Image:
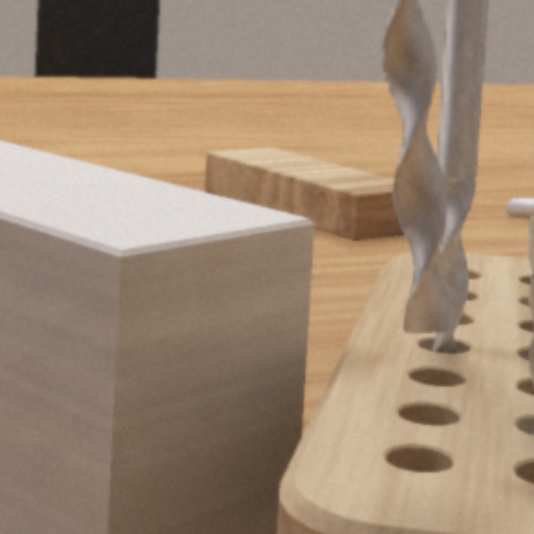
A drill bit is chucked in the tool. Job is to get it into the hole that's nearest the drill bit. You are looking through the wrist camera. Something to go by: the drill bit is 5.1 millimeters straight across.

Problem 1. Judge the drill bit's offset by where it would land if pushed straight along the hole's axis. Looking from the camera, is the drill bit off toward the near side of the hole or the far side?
Near side

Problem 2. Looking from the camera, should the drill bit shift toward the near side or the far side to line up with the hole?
Far side

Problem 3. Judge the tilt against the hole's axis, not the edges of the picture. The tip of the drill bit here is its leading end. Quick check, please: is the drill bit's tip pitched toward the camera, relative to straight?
No

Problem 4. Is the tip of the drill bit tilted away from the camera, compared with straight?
Yes

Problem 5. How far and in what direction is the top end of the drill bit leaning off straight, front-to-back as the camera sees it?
2.2° toward the camera

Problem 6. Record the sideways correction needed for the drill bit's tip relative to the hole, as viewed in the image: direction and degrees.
Left, 8.1°
